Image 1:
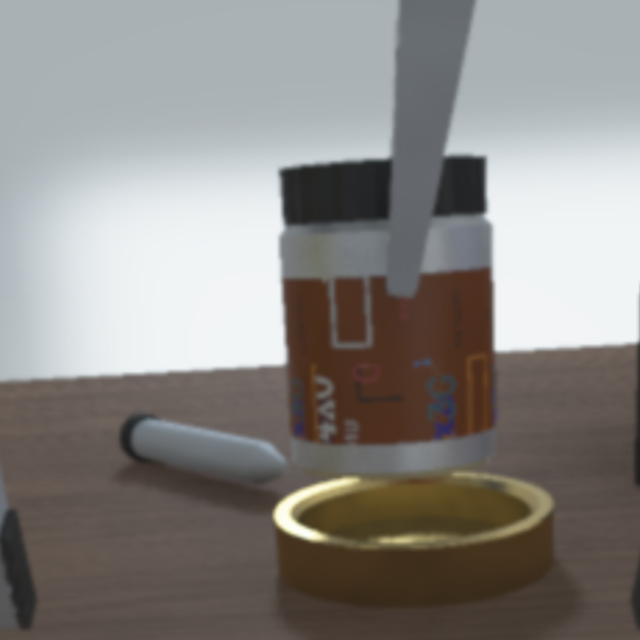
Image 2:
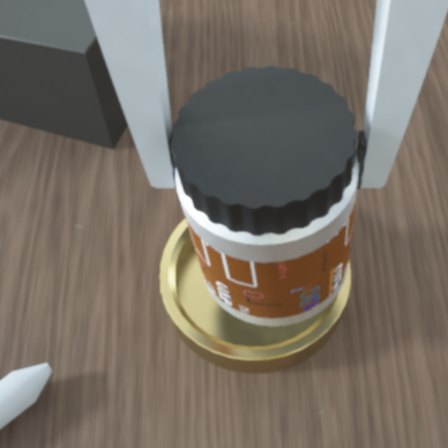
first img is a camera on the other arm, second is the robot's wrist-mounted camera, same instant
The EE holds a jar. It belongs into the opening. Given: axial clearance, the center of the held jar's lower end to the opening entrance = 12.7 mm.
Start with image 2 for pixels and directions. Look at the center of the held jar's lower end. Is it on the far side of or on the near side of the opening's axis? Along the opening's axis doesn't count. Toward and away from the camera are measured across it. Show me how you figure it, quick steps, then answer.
Image 2: leading end at (275,261), opening at (255,268)
Image 1: leading end at (394,462), opening at (413,505)
Let g be the gap along the axis, d the offset away from image 2's camera, and s the offset to the right in image 2
s ≈ 6.9 mm
In image 2 it looks 2.1 mm out along the axis: 0.47 g + 0.88 d - 0.03 s = 2.1
In image 1 it looks 10.4 mm out along the axis: 0.96 g + 0.01 d - 0.26 s = 10.4
Solving: g = 12.7 mm, d = -4.2 mm
=> Near side
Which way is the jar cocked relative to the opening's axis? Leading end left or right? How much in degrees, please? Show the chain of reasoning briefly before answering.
Leading end at (275,261)
50 mm back along its center line: (266,170)
If it were straight, that would be at (277,170)
The difference has a component of 10.3 px left
At about 3.77 px/mm, that's 10.3 / 3.77 = 2.7 mm
Its top leans asin(2.7 / 50) = 3° that way, so its leading end points right
=> Right, 3°
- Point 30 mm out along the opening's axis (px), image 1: (408,382)
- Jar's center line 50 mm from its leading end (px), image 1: (385,241)
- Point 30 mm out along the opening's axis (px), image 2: (253,223)
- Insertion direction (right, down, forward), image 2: [0.00, 0.57, 0.82]
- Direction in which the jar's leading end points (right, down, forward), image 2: [0.05, 0.57, 0.82]
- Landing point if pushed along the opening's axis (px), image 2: (274,279)
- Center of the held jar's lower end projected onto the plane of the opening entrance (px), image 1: (396,513)
